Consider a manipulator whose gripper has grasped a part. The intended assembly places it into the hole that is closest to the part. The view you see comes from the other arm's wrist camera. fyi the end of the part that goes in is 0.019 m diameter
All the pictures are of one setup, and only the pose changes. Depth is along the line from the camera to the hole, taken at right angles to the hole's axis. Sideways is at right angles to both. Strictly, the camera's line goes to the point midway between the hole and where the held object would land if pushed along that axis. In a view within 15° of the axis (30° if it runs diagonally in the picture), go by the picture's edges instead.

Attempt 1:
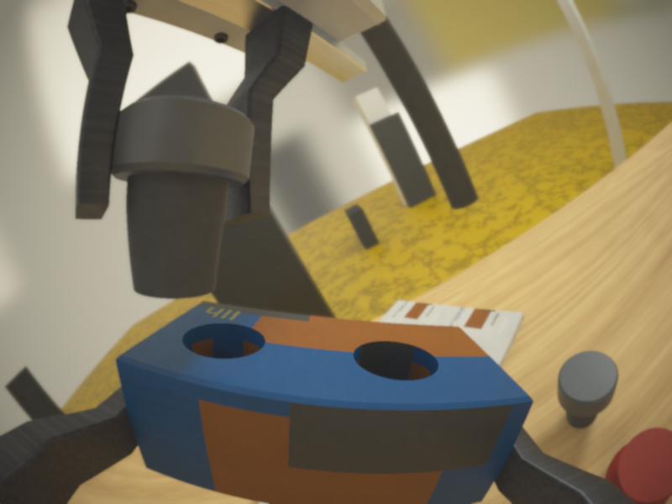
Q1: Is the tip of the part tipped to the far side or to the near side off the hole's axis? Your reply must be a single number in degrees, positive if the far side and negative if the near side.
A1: -2
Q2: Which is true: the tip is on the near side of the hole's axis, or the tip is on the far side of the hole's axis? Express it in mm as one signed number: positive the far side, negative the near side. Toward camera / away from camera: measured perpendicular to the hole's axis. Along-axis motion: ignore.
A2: -9
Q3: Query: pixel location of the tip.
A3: (174, 287)
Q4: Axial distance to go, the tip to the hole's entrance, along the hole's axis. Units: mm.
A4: 15 mm

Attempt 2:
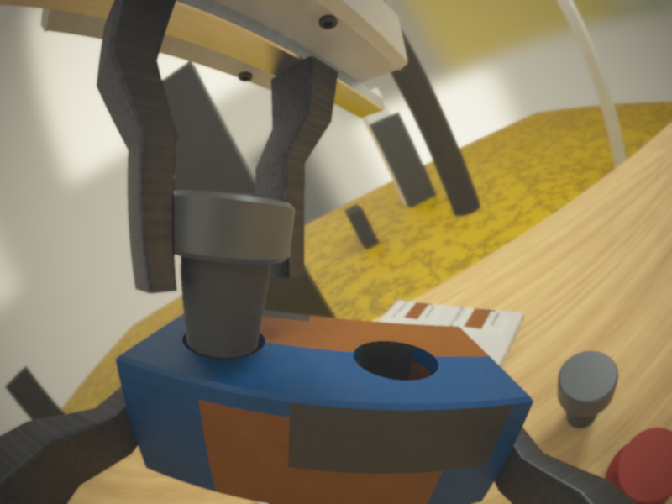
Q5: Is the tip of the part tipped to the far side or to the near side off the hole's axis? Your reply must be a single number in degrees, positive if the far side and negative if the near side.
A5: -2
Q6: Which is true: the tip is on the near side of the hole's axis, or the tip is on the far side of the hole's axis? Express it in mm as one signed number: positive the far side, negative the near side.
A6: -3
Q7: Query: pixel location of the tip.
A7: (222, 341)
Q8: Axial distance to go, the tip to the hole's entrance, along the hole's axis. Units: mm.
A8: 1 mm

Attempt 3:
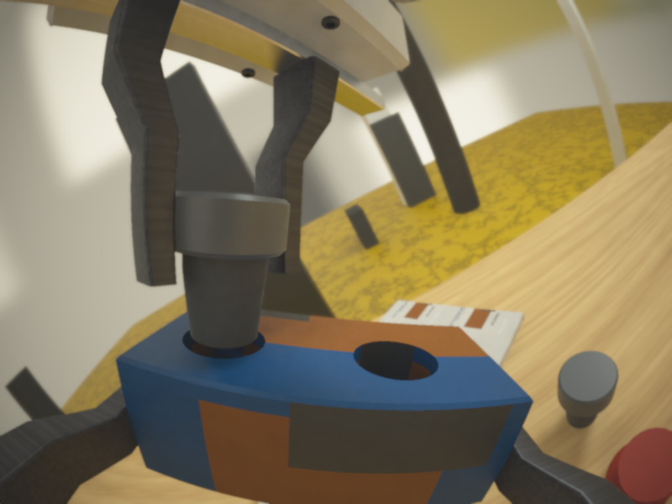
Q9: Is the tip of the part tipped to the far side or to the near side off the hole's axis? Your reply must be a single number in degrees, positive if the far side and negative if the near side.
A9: 0
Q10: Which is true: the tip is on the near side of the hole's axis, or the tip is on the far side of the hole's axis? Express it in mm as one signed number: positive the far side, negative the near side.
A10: 0
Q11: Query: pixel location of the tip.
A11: (224, 332)
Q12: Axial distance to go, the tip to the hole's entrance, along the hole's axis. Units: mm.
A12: 1 mm
